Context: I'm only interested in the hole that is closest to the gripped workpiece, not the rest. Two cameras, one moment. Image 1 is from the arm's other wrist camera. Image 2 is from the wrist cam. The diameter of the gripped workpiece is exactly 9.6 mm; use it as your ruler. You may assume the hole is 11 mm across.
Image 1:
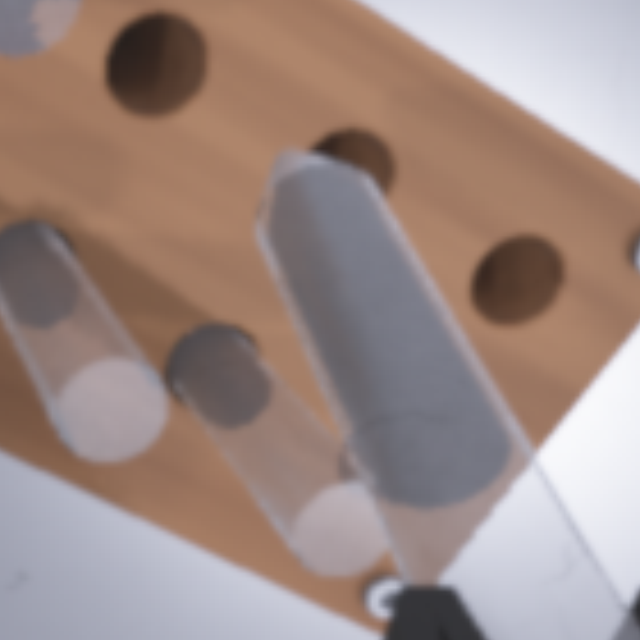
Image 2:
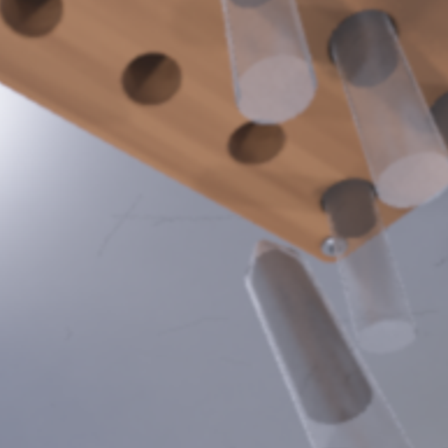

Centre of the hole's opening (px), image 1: (156, 66)
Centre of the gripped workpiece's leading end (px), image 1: (288, 161)
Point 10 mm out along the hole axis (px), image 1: (186, 85)
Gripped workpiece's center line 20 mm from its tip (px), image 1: (360, 301)
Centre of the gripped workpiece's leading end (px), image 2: (262, 245)
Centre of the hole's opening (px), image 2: (256, 144)
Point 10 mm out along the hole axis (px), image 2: (261, 177)
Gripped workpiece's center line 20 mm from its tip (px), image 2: (297, 318)
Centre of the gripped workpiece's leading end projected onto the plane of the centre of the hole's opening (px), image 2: (246, 133)
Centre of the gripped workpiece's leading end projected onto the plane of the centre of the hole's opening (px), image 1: (178, 87)

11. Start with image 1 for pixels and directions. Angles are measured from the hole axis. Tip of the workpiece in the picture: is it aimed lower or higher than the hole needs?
higher

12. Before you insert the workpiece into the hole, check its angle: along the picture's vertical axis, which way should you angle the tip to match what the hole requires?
Down

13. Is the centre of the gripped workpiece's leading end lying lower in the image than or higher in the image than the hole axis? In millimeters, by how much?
2 mm lower

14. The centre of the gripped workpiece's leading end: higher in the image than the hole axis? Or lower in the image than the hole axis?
Lower

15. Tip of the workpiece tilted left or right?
Right

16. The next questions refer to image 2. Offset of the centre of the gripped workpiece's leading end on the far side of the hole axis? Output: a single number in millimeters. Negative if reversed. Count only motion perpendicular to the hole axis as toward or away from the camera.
-3
